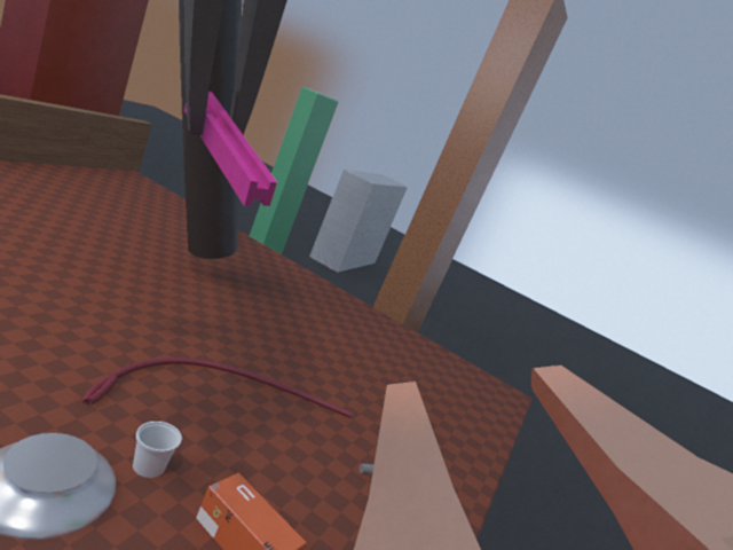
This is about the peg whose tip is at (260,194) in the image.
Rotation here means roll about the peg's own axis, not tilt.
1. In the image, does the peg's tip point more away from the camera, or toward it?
toward
